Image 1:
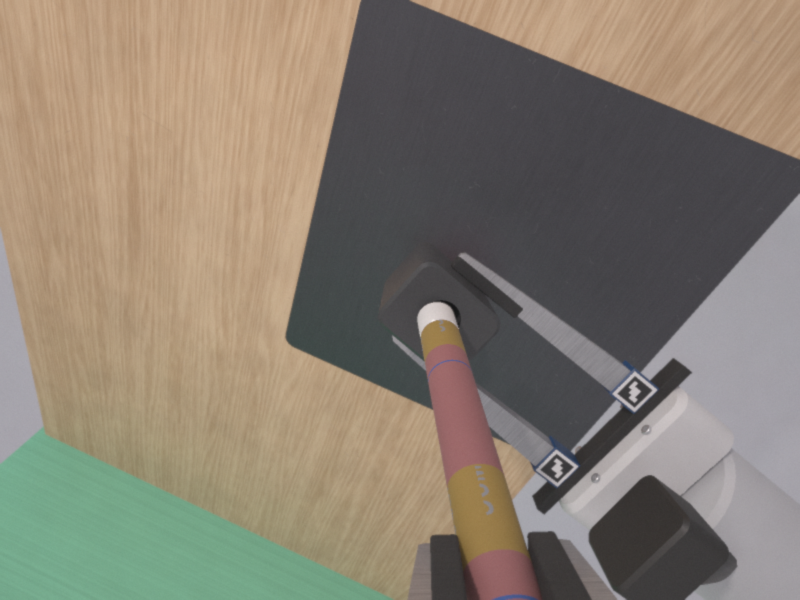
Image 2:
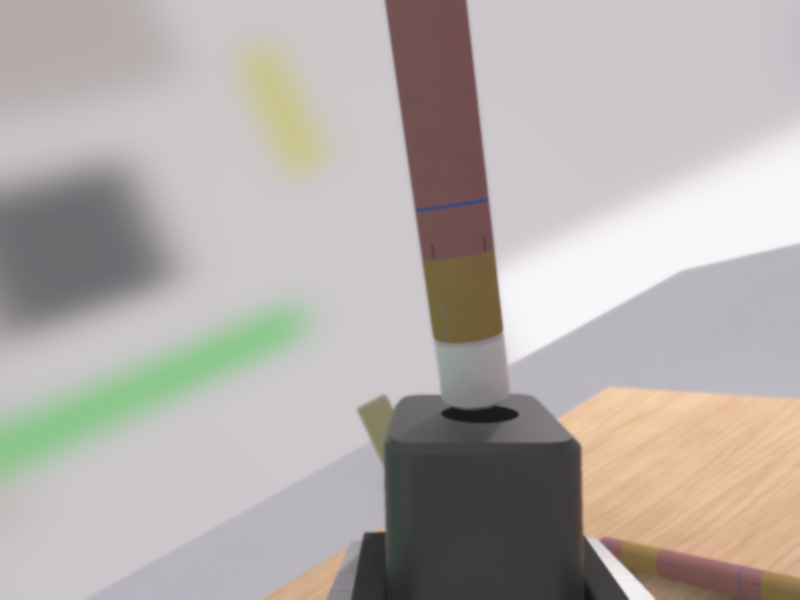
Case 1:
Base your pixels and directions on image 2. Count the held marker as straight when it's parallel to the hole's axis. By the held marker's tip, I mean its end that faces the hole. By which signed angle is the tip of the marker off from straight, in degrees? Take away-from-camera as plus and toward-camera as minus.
+12.1°
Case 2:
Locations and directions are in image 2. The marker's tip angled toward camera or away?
away
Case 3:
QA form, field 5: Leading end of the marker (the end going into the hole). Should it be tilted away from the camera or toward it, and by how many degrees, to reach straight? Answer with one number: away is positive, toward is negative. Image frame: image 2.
-12.1°
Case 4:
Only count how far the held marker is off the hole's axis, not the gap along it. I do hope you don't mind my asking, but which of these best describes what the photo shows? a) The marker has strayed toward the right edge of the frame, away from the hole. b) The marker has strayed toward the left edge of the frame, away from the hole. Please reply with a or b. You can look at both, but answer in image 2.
b
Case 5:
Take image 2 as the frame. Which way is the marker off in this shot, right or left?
It's off to the left.
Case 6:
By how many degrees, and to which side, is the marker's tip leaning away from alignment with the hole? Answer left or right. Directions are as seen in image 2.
5.6 degrees, right
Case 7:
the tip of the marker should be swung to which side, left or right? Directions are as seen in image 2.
left
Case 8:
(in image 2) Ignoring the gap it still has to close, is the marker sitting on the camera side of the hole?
No
